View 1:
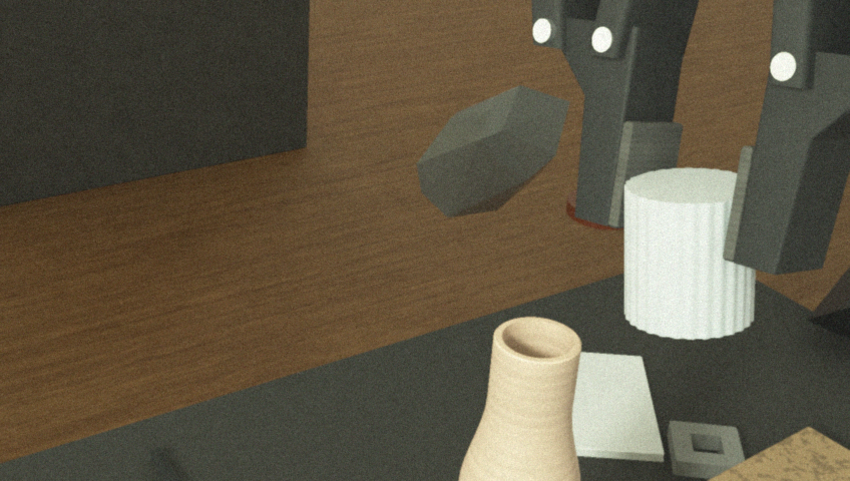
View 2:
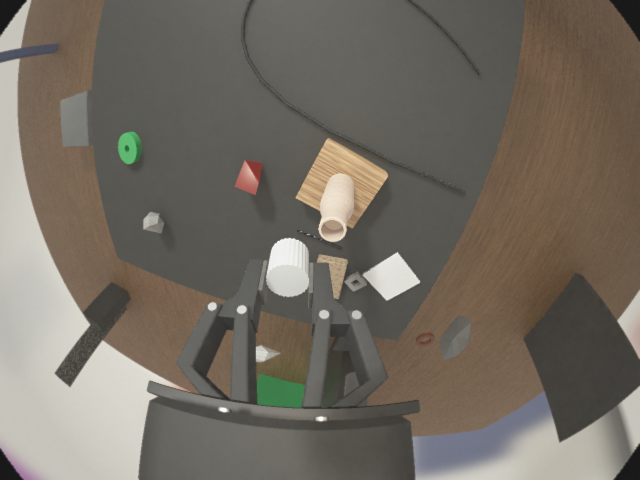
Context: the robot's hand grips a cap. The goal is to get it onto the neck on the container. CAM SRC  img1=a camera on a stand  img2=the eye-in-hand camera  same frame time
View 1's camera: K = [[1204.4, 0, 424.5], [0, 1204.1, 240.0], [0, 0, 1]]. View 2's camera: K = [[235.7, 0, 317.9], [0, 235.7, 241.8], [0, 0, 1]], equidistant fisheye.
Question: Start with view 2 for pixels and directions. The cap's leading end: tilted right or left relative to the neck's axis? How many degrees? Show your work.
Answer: Leading end at [289, 254]
20 mm back along its center line: [288, 275]
If it were straight, that would be at [281, 274]
The difference has a component of 6.6 px right
At about 1.79 px/mm, that's 6.6 / 1.79 = 3.7 mm
Its tail end leans asin(3.7 / 20) = 11° that way, so its leading end points left
Answer: 11° left
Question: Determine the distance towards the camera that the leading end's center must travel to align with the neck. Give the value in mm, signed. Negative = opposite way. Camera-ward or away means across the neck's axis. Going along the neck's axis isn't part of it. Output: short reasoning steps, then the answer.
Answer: View 2: leading end at [289, 254], neck at [332, 230]
View 1: leading end at [688, 314], neck at [537, 338]
Let g be the gap along the axis, d the offset away from view 2's camera, and s the offset to the right in view 2
s ≈ -20.6 mm
In view 2 it looks 19.6 mm out along the axis: 0.48 g + 0.87 d + 0.13 s = 19.6
In view 1 it looks 8.2 mm out along the axis: 0.86 g + 0.31 d + 0.41 s = 8.2
Solving: g = 12.6 mm, d = 18.6 mm
Answer: +18.6
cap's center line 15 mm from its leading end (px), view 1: [689, 238]
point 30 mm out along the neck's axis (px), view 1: [554, 201]
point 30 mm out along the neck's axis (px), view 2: [327, 257]
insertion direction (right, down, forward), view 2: [0.14, -0.52, 0.84]
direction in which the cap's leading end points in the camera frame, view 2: [-0.04, -0.54, 0.84]
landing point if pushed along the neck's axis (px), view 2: [294, 243]
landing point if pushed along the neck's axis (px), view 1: [678, 370]
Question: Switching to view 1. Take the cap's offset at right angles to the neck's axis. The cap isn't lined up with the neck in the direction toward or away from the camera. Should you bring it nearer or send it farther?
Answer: Farther
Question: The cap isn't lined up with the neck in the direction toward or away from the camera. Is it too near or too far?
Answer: Too near
